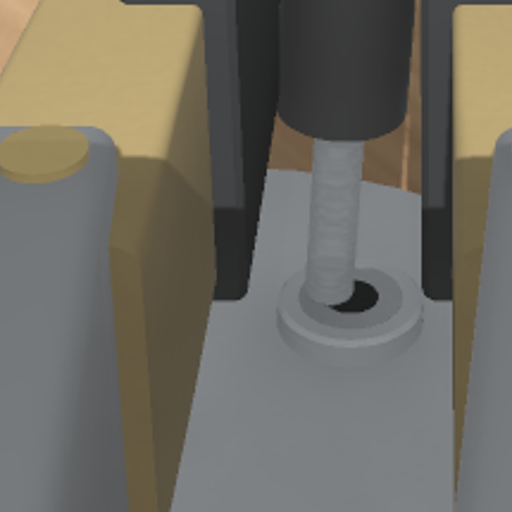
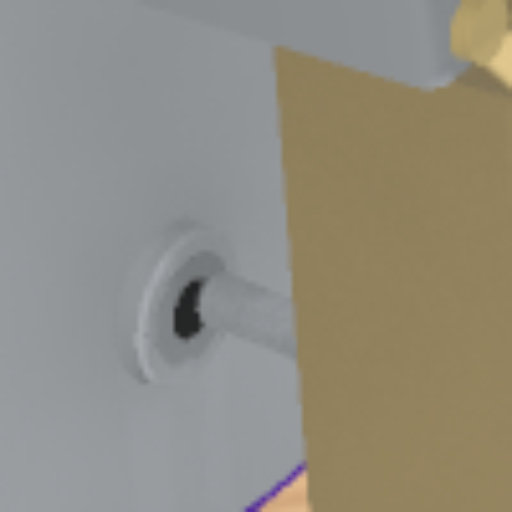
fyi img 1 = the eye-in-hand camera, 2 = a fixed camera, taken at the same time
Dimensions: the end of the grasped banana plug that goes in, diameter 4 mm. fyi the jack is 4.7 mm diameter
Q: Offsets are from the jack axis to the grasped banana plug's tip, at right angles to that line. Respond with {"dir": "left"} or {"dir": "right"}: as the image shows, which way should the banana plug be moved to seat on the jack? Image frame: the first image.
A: {"dir": "right"}
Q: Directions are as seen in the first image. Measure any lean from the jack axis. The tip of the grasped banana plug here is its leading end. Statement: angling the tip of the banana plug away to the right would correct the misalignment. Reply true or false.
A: true
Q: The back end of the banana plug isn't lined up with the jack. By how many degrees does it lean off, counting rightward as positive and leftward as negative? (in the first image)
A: +2°
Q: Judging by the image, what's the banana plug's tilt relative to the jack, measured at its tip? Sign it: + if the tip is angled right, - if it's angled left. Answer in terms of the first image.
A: -2°
